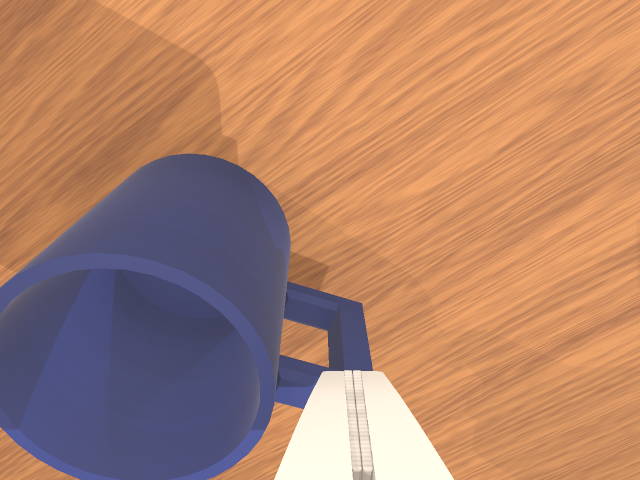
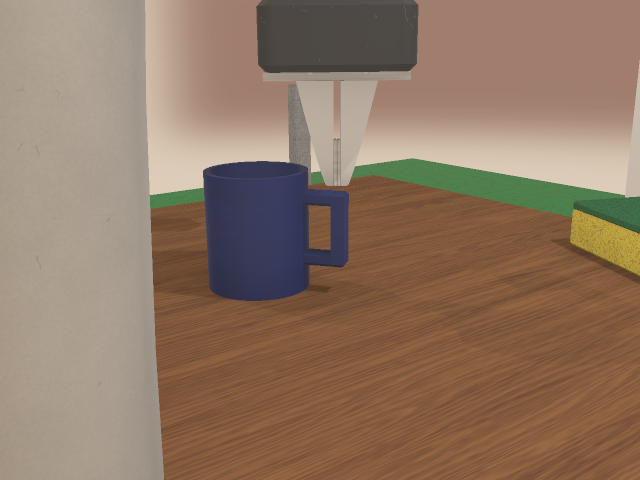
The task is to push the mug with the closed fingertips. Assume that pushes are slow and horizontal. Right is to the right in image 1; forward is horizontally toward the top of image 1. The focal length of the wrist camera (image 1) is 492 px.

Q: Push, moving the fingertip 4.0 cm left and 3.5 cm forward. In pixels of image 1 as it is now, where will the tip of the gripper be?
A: (182, 254)

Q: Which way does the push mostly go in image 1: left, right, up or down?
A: left

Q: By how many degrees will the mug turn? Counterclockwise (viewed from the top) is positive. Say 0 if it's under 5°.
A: 34
